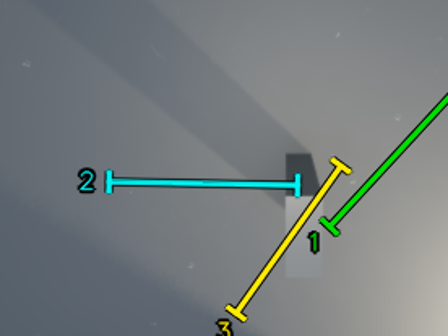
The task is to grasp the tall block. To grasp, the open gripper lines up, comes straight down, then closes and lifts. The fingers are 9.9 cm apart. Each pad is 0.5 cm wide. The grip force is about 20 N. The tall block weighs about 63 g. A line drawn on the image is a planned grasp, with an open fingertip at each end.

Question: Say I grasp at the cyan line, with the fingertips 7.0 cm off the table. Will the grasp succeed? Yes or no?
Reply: No
